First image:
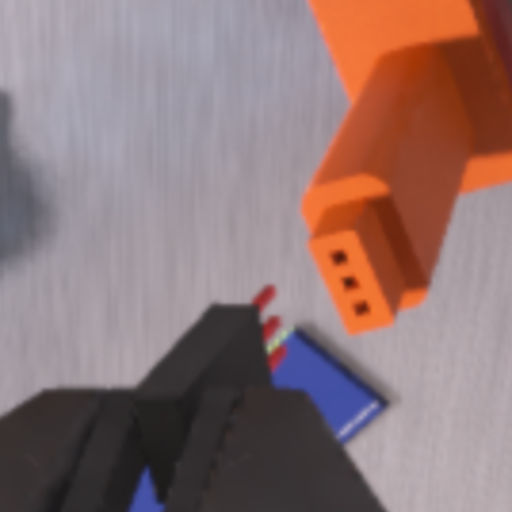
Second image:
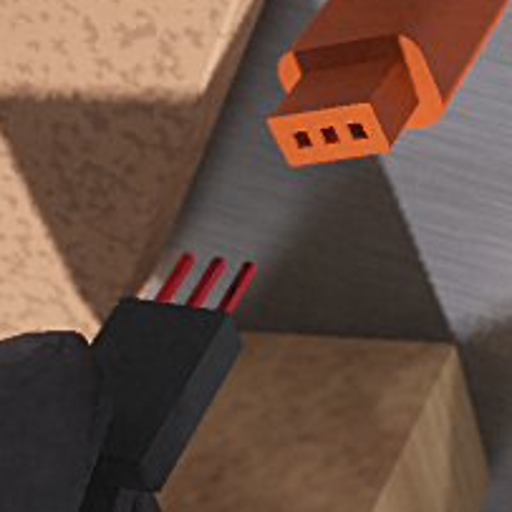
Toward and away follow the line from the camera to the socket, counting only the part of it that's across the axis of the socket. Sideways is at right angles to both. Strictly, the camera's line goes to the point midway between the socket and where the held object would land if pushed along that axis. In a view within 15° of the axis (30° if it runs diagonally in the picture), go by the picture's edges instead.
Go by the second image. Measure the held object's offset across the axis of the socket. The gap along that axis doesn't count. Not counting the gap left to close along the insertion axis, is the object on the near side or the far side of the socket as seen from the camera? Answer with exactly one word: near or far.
far
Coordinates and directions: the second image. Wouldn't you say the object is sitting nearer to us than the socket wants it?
No
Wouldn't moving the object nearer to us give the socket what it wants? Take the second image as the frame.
Yes
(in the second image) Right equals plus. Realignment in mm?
1.3 mm
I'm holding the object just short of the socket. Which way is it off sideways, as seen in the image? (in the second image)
Left.
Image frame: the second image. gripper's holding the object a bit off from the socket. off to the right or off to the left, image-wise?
to the left
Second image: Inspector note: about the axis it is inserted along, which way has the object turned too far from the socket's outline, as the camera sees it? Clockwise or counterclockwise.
clockwise
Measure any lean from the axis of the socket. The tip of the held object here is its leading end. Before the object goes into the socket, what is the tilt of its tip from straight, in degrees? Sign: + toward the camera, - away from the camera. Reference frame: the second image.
+7°
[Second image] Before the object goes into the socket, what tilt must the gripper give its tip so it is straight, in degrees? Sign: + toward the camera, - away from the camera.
-7°
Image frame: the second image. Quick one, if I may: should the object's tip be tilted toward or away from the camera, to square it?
Away
